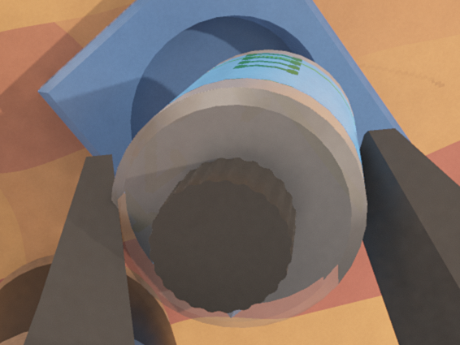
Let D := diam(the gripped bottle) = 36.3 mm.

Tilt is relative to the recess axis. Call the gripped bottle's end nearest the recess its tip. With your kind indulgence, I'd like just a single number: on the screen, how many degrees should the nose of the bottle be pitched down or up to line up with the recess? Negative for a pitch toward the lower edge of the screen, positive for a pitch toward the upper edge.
-4°
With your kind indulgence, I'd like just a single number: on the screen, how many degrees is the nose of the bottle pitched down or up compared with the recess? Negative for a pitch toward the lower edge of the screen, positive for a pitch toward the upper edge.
+4°
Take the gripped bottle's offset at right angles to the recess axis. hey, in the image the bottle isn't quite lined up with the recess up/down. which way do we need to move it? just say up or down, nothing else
up
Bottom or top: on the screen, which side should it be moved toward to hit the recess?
top
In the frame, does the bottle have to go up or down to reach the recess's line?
It has to go up in the frame.
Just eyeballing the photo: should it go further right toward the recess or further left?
It should go further left.
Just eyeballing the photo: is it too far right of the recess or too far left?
It's too far right.
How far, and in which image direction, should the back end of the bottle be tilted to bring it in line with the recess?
18° to the right
